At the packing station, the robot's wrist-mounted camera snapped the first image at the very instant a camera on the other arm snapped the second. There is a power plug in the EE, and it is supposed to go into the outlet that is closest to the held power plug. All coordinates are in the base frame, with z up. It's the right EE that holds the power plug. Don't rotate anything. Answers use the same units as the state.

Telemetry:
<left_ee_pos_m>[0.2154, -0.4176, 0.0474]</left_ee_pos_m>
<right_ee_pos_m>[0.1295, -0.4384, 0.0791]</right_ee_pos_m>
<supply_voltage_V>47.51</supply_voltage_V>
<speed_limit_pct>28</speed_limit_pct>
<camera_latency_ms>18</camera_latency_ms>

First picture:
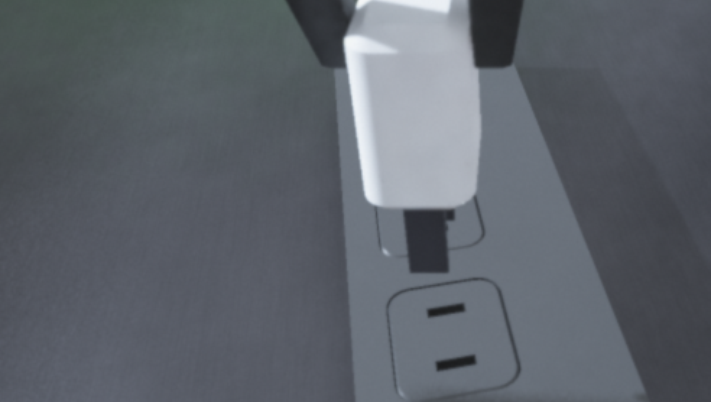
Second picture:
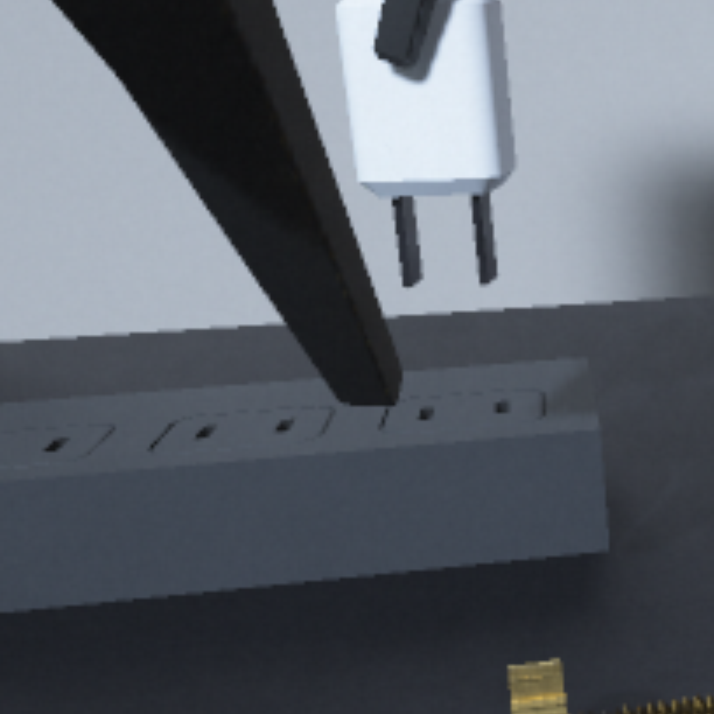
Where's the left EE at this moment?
[0.2154, -0.4176, 0.0474]
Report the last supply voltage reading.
47.51 V
